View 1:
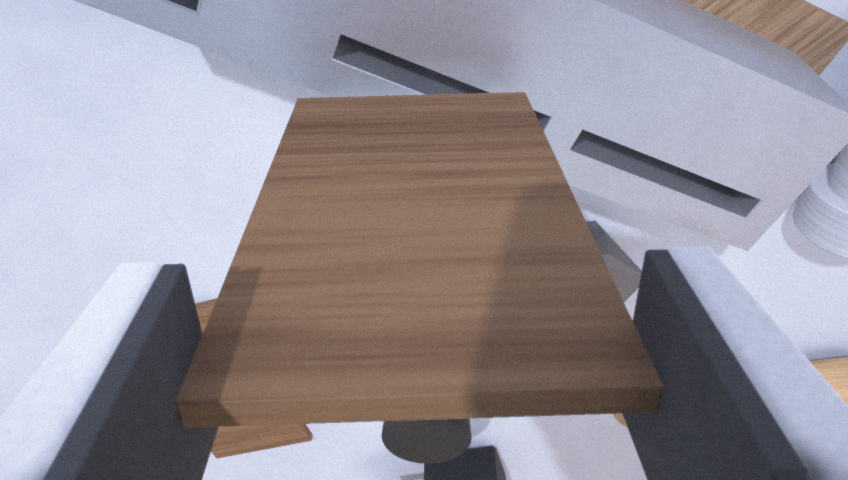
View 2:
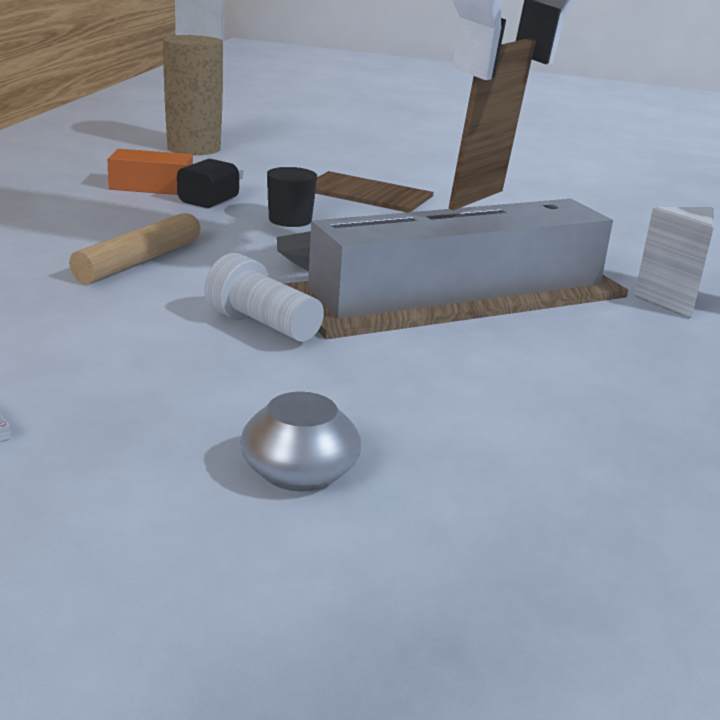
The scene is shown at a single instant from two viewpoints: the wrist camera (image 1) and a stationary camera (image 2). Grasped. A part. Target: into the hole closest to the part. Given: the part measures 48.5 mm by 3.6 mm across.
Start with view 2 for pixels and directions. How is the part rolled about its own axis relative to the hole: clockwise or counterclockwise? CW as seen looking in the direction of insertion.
Counterclockwise
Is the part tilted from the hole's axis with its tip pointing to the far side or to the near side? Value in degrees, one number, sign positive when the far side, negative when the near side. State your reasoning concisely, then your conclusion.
If it were straight, the part would be seen about 73° from end-on
It's seen about 67° from end-on
Its rear end leans 73 - 67 = 6° to the near side, so its tip points to the far side
Final answer: 6
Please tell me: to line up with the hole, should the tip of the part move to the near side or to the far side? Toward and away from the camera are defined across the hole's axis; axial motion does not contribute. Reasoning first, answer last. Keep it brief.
View 2: tip at (476, 199), hole at (466, 214)
View 1: tip at (411, 102), hole at (444, 89)
Let g be the gap along the axis, d the offset away from view 2's camera, and s the offset to the right in view 2
s ≈ 4.3 mm
In view 2 it looks 8.8 mm out along the axis: 0.95 g + 0.31 d = 8.8
In view 1 it looks -7.1 mm across the axis (right is positive): -0.84 d - 0.54 s = -7.1
Solving: g = 7.4 mm, d = 5.7 mm
Final answer: Near side
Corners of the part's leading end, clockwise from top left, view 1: (297, 97), (524, 91), (523, 107), (299, 113)
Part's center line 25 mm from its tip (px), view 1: (413, 150)
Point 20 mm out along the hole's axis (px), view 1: (445, 133)
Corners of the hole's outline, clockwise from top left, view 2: (425, 216), (501, 209), (506, 212), (430, 219)
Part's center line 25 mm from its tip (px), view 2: (484, 158)
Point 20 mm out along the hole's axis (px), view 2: (470, 180)
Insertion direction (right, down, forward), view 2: [-0.07, 0.89, 0.45]
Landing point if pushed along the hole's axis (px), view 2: (474, 212)
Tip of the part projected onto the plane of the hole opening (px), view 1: (413, 87)
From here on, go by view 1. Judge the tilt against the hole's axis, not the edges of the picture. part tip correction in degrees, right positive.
2
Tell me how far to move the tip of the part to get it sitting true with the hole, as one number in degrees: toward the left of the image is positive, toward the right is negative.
-2°
